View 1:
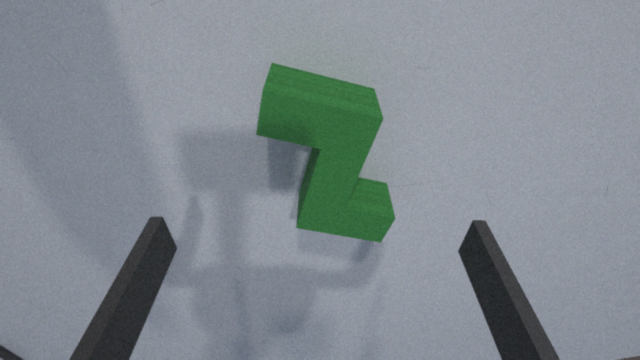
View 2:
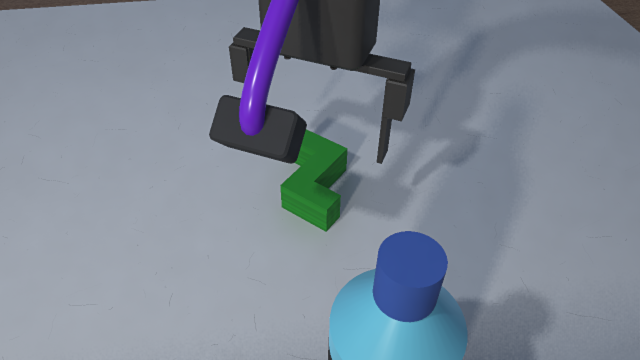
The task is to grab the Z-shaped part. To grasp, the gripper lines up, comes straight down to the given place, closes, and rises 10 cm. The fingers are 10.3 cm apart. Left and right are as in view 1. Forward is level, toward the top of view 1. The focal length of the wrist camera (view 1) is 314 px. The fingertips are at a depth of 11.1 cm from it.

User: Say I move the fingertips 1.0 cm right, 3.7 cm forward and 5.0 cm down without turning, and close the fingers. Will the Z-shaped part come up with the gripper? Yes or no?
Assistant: No

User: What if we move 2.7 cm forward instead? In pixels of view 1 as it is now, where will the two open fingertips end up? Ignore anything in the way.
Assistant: (144, 172) and (490, 176)
